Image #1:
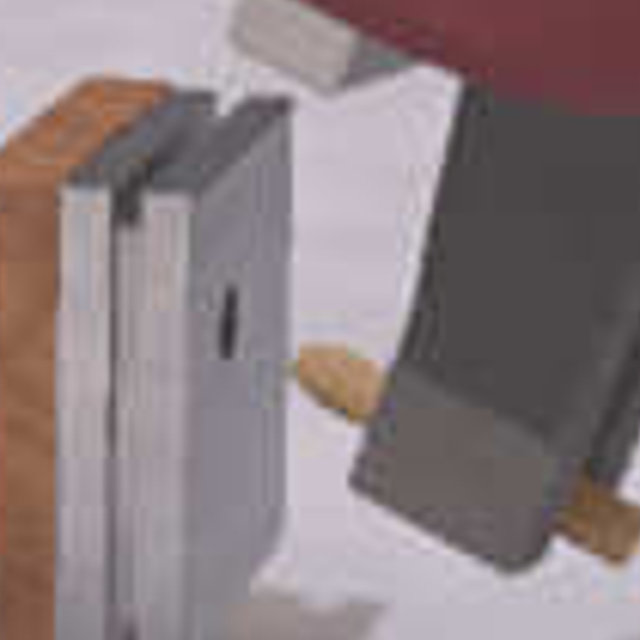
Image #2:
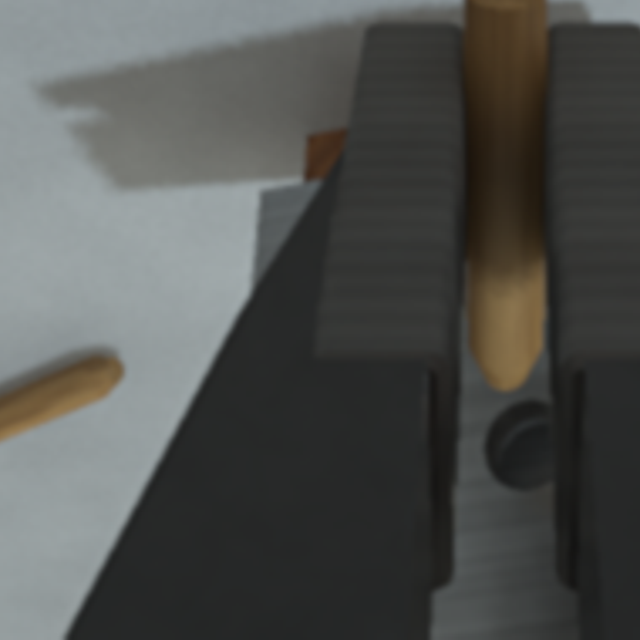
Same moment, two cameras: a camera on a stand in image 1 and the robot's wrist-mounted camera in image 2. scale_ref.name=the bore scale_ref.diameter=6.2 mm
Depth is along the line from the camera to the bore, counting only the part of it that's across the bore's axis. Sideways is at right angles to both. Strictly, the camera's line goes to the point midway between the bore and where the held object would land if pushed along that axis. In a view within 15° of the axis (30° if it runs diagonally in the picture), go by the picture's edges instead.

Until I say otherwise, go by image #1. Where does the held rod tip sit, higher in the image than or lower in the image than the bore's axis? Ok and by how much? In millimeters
Lower, 2 mm

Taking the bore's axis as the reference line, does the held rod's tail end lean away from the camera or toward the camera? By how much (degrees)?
Toward, 10°

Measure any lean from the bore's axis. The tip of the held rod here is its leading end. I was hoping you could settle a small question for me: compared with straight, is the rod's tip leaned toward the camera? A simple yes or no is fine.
No

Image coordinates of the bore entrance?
[228, 323]

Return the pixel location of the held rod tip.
[300, 359]

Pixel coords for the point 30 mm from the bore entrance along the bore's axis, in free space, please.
[607, 355]

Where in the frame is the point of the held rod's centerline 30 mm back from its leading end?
[627, 537]

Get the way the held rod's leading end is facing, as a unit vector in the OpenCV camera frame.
[-0.83, -0.42, 0.36]

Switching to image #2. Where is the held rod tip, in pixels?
[505, 373]

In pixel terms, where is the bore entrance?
[527, 444]

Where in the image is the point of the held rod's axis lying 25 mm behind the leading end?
[505, 63]

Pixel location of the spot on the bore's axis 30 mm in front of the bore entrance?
[391, 223]

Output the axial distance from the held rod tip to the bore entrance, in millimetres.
6 mm

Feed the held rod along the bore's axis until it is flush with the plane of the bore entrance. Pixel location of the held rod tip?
[526, 409]

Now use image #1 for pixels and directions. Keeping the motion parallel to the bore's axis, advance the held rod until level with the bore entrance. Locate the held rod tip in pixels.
[228, 353]
